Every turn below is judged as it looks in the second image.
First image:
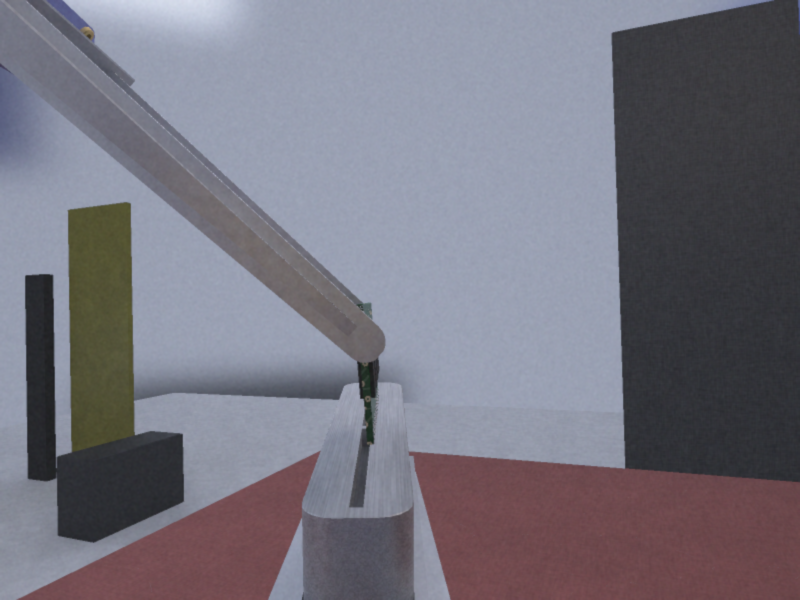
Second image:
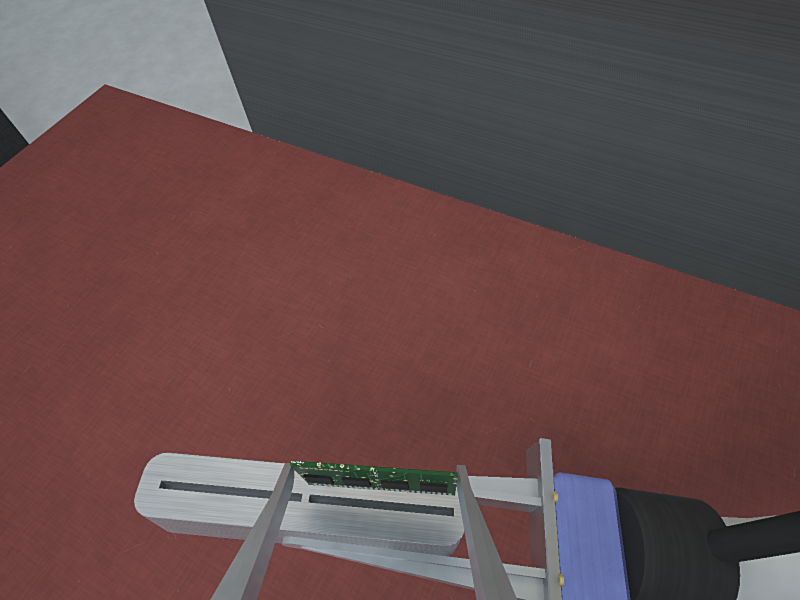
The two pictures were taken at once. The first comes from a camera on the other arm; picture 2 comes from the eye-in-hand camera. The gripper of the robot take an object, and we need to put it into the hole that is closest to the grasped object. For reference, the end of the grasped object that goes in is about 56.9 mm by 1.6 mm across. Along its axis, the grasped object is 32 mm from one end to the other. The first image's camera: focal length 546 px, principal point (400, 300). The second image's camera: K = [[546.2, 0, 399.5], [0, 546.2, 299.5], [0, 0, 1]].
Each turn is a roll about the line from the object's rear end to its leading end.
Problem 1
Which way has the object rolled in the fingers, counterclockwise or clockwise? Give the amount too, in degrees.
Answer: 4° clockwise

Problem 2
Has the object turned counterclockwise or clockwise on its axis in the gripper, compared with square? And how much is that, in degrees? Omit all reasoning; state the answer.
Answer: 4° clockwise
